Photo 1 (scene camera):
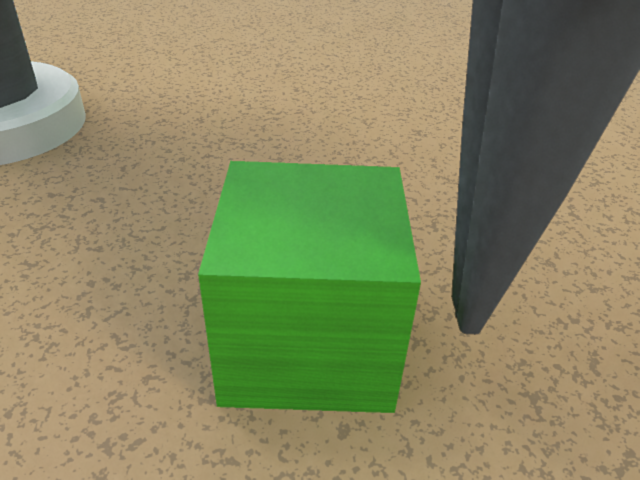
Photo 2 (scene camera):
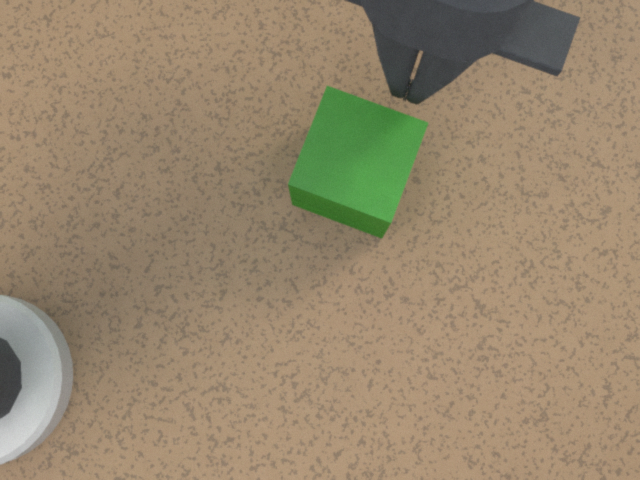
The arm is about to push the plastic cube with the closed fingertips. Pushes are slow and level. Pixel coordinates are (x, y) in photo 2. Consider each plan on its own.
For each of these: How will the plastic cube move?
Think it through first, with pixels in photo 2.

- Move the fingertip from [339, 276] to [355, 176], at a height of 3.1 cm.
Center of mass: [356, 166]
Looking along the push, its line passes 0.1 cm right of the center of mass.
That leaves almost no lever to turn it.
Answer: It slides along with almost no turn.

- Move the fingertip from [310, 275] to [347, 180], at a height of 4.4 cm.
Center of mass: [356, 166]
Looking along the push, its line passes 0.1 cm left of the center of mass.
That leaves almost no lever to turn it.
Answer: It slides along with almost no turn.

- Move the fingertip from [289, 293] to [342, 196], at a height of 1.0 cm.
Center of mass: [356, 166]
The line of the push goes through the center of mass.
That leaves almost no lever to turn it.
Answer: It slides along with almost no turn.

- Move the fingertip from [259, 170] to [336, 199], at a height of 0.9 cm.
Center of mass: [356, 166]
Looking along the push, its line passes 1.7 cm right of the center of mass.
Pushing on the right turns it counterclockwise.
Answer: It slides, and turns counterclockwise by about 40° (seen from above).

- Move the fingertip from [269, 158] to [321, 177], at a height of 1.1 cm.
Center of mass: [356, 166]
Looking along the push, its line passes 0.9 cm right of the center of mass.
Pushing on the right turns it counterclockwise.
Answer: It slides, and turns counterclockwise by about 15° (seen from above).

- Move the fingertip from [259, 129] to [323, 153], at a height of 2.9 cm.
Center of mass: [356, 166]
The line of the push goes through the center of mass.
That leaves almost no lever to turn it.
Answer: It slides along with almost no turn.
